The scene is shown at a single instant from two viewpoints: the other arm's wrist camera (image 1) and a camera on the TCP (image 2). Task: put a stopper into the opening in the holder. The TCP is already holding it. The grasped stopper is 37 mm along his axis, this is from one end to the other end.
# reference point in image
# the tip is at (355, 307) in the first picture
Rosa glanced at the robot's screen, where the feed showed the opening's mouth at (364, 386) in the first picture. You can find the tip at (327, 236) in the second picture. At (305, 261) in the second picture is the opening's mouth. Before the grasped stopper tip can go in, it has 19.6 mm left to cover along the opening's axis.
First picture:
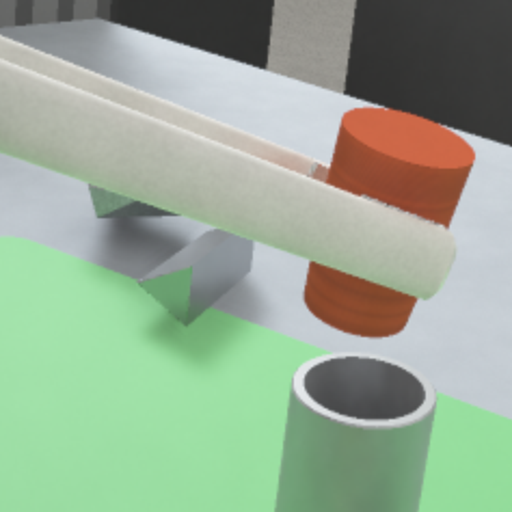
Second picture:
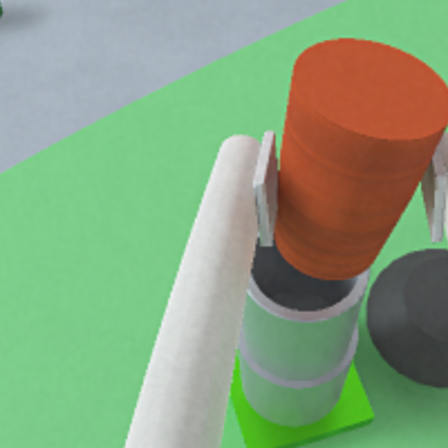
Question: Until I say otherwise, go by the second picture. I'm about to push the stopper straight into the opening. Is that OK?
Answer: Not yet. Tilt the stopper's back end 5.9° left and 7.0° towards the camera, pivoting on its tip. Shift the stopper 0.0038 m left and 0.0055 m away from the camera. Then push it straight in.
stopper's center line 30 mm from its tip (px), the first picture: (399, 168)
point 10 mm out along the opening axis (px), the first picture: (371, 342)
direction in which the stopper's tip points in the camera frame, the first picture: [-0.29, 0.90, 0.32]
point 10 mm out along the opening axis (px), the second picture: (307, 237)
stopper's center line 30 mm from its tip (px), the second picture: (364, 116)
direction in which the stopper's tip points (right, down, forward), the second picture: [-0.21, 0.72, 0.66]
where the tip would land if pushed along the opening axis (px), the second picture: (319, 285)
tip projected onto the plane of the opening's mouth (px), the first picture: (342, 397)
